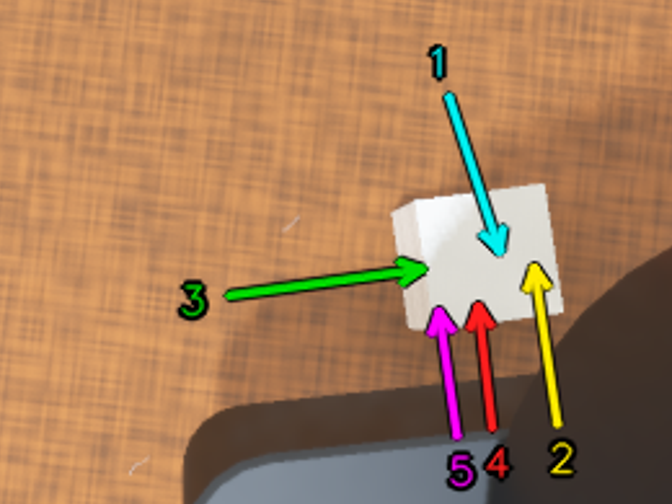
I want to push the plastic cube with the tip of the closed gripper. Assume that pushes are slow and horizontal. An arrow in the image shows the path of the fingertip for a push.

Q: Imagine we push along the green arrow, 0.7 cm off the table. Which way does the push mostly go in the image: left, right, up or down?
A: right

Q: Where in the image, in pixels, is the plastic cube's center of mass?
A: (472, 259)

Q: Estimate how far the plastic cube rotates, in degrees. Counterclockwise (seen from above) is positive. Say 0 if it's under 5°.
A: 0
